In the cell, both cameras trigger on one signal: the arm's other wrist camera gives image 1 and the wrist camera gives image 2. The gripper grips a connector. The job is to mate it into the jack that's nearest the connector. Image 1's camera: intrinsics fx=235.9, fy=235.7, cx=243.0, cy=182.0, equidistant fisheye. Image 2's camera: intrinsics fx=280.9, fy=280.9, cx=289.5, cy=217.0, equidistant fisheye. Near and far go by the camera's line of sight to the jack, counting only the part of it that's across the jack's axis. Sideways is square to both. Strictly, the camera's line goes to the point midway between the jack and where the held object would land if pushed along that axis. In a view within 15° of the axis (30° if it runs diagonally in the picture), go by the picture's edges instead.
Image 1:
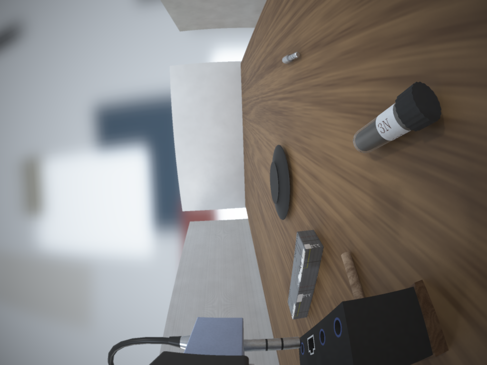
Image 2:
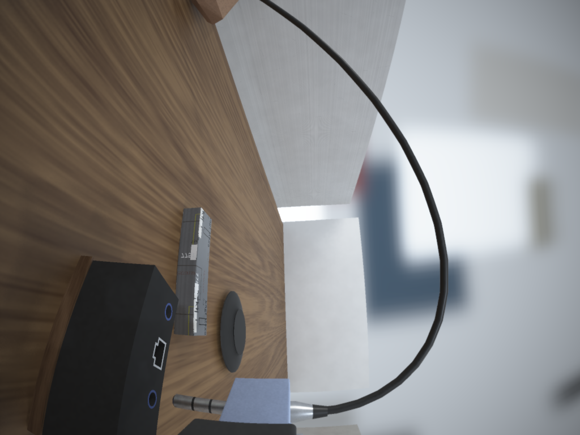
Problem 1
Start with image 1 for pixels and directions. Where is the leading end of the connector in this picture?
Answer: (300, 342)
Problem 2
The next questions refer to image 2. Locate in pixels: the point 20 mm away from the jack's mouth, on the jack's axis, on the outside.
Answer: (193, 406)
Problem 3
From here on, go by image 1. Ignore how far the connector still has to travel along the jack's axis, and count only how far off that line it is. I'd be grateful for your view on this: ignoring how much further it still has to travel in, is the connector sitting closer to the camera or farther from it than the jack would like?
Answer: farther
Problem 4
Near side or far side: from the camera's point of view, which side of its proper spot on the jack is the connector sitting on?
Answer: Far side
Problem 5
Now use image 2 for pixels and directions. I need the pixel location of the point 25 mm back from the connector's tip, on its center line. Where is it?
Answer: (230, 408)
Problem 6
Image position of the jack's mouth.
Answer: (152, 399)
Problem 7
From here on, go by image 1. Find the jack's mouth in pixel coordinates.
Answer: (322, 337)
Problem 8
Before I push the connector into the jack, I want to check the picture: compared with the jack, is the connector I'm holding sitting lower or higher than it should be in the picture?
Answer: lower
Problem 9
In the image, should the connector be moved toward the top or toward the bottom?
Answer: Top
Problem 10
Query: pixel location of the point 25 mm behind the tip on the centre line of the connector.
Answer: (249, 345)
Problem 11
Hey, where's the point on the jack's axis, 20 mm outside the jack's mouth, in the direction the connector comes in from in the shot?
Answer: (283, 341)
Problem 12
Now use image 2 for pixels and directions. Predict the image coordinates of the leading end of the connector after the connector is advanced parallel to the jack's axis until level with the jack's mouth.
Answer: (151, 395)
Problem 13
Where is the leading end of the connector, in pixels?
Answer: (174, 400)
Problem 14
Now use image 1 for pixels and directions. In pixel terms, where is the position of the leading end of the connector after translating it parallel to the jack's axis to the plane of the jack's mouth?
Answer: (321, 339)
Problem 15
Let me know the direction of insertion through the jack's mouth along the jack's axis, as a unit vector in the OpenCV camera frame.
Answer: [1.00, 0.00, 0.01]
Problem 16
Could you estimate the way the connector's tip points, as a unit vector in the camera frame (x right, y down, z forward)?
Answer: [1.00, 0.01, 0.01]
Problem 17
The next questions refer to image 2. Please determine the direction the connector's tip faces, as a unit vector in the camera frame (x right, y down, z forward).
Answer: [-1.00, -0.01, 0.01]
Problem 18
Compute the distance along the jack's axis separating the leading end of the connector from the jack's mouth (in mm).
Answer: 11.2 mm
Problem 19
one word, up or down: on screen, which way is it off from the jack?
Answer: up
